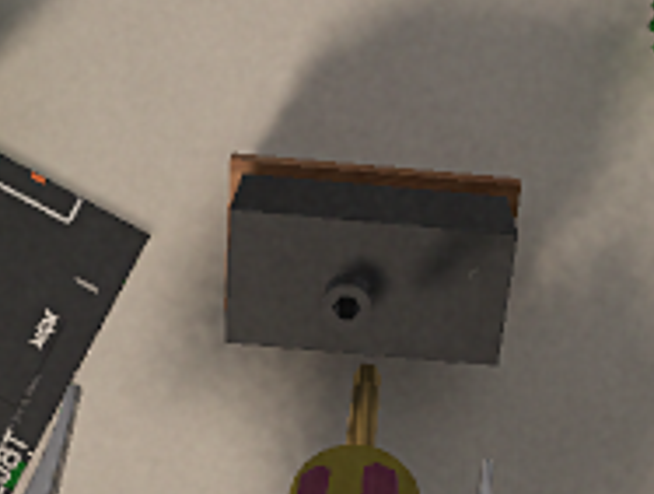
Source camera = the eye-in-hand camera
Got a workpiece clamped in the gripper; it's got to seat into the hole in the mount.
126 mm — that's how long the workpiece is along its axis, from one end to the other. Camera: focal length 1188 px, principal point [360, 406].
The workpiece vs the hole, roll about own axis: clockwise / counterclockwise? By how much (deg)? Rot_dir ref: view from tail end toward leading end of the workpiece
Can't tell exactly from this view: somewhere between 10 deg clockwise and 25 deg counterclockwise. I'd look again from closer, or from another side.
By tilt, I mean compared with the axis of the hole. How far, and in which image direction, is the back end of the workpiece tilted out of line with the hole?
2° to the left
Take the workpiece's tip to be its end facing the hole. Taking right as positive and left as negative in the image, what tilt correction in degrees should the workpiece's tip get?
-2°
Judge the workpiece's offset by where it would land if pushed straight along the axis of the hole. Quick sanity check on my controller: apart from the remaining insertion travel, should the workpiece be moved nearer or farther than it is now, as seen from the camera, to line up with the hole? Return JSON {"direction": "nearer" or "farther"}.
{"direction": "nearer"}
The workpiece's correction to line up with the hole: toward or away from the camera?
Toward
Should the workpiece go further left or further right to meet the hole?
left
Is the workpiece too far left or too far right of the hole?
right
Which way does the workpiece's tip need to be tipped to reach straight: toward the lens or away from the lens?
Toward the lens, by 3°.
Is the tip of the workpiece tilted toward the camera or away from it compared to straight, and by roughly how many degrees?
Away from the camera, 3°
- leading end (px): [367, 373]
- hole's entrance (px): [346, 308]
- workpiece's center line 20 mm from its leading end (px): [363, 417]
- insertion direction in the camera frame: [0.02, -0.46, 0.89]
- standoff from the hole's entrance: 16.1 mm
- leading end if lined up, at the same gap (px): [344, 340]
